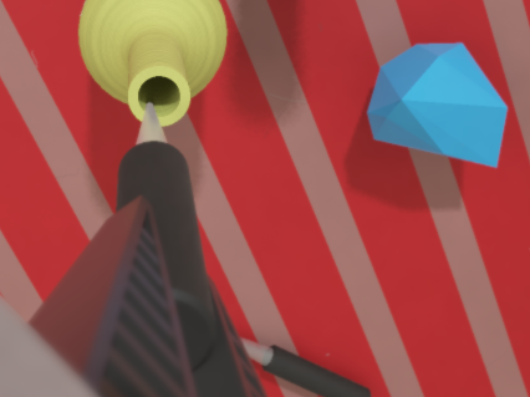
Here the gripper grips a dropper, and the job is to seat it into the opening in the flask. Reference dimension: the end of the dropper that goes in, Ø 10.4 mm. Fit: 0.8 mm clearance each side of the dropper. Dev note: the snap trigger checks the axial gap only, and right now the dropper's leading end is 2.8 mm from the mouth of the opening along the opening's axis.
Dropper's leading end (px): [149, 106]
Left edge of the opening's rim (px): [137, 98]
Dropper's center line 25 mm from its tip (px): [151, 135]
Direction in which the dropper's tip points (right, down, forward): [-0.06, -0.37, 0.93]
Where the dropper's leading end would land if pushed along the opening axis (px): [149, 103]
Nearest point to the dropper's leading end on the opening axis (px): [159, 99]
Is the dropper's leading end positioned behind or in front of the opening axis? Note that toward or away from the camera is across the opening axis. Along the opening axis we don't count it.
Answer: Behind
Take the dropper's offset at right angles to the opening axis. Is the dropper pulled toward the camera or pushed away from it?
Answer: pushed
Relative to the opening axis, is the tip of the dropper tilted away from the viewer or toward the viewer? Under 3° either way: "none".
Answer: none
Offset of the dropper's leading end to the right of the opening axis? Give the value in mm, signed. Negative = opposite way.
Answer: -2.8
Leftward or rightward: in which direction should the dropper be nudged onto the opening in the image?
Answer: Rightward
